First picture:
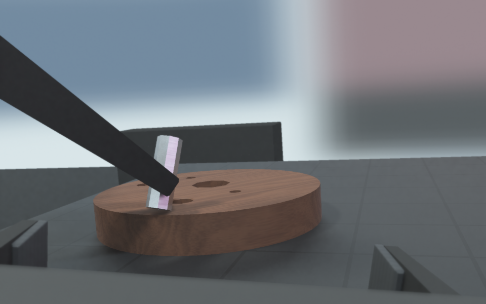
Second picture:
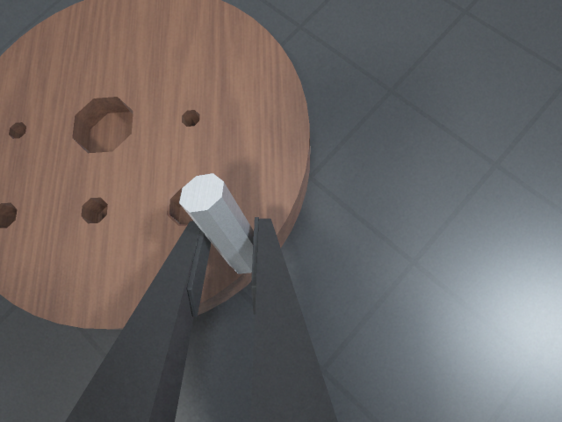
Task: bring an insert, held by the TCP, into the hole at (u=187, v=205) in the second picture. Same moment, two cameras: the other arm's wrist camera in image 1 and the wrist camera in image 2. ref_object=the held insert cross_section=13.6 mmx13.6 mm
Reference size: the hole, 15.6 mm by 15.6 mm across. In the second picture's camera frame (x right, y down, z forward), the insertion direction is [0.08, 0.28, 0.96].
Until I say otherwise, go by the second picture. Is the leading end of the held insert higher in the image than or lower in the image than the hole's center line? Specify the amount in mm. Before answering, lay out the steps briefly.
Tip at [246, 256], hole at [187, 205]
Gap along the axis ≈ 2.8 mm
Pushed straight in, it lands at [248, 258]
Its miss has a component of 54.2 px toward the bottom of the picture
Scale that way ≈ 2.48 px/mm
Offset = 54.2 / 2.48 = 21.9 mm
Answer: Lower, 21.9 mm
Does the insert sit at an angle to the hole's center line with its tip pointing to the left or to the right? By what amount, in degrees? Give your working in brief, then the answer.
Tip at [246, 256]
30 mm back along its center line: [216, 213]
If it were straight, that would be at [231, 240]
The difference has a component of 17.6 px to the left
At about 3.14 px/mm, that's 17.6 / 3.14 = 5.6 mm
Its upper end leans asin(5.6 / 30) = 11° that way, so its tip points to the right
Answer: Right, 11°
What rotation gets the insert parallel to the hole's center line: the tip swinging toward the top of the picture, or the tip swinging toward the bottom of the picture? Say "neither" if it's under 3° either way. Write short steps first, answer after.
Tip at [246, 256]
30 mm back along its center line: [216, 213]
If it were straight, that would be at [231, 240]
The difference has a component of 28.9 px toward the top of the picture
At about 3.1 px/mm, that's 28.9 / 3.1 = 9.3 mm
Its upper end leans asin(9.3 / 30) = 18° that way, so its tip points toward the bottom of the picture
Answer: Up
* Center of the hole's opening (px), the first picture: [180, 200]
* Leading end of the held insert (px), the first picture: [158, 208]
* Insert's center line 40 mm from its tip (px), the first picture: [169, 140]
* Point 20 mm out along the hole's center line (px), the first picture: [178, 169]
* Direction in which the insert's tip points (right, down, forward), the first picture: [-0.13, 0.97, -0.18]
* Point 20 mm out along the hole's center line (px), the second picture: [171, 188]
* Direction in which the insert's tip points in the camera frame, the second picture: [0.26, 0.55, 0.79]
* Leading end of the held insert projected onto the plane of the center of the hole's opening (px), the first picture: [158, 213]
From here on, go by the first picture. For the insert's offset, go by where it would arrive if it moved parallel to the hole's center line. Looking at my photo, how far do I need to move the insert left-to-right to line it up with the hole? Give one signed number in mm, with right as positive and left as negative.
+13.6 mm
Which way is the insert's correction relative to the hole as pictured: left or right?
Right
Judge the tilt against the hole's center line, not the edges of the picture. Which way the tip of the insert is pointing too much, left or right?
It points too much to the left.
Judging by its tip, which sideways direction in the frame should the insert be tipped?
Right
